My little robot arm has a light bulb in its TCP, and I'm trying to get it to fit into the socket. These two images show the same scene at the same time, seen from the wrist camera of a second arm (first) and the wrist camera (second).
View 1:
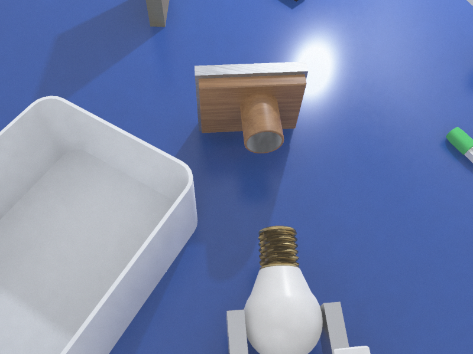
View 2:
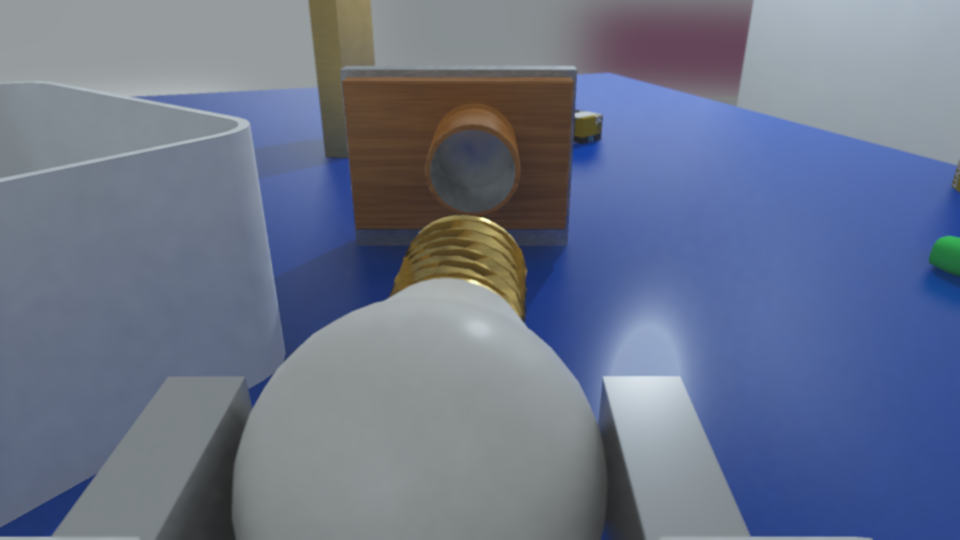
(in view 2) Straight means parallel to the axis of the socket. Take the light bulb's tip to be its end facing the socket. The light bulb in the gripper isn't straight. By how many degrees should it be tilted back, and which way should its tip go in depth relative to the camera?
6°, tip away from the camera

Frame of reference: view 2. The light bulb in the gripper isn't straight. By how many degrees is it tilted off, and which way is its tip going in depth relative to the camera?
6°, tip toward the camera

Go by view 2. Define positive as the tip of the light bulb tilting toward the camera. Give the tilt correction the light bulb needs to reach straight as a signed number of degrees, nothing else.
-6

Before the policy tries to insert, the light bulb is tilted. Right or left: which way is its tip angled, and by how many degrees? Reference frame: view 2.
Right, 3 degrees

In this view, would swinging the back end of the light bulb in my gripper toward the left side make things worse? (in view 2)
Yes

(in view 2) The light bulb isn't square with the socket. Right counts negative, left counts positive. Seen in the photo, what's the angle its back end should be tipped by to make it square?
-3°
